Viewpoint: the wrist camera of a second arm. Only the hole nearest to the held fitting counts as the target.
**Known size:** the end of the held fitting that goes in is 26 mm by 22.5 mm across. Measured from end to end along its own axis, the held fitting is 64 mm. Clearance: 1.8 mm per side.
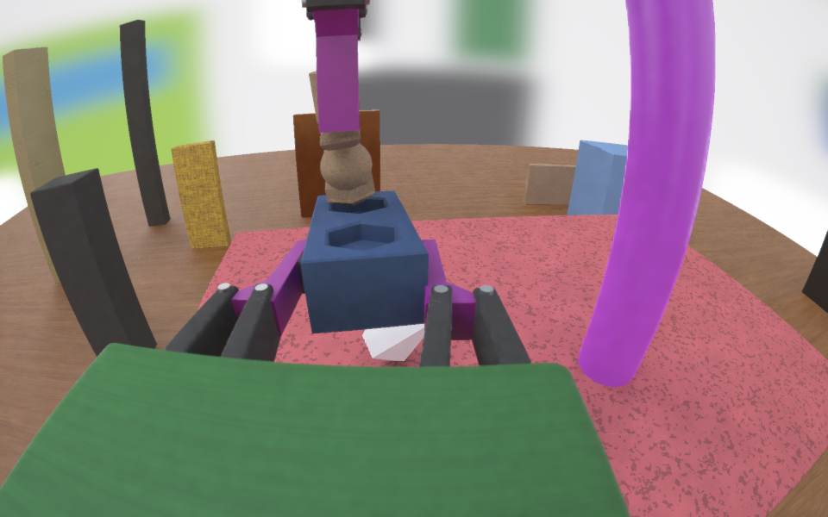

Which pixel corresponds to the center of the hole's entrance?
(358,203)
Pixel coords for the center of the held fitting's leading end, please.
(352,201)
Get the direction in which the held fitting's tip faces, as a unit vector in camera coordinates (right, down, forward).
[0.09, 0.82, 0.56]
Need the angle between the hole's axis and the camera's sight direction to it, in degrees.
74°
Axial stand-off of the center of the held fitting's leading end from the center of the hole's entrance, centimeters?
0.1 cm
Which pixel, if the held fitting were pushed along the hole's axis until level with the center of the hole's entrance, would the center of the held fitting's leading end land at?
(352,203)
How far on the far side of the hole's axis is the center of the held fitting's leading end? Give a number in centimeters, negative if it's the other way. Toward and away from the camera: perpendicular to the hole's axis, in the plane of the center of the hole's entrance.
0.2
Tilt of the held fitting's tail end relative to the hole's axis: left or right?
left
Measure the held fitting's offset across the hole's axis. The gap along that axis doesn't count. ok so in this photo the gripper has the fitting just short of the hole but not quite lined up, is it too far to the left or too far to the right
too far to the left
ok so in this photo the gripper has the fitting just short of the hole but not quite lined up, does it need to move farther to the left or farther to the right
farther to the right
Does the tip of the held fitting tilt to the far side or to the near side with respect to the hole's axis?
far side
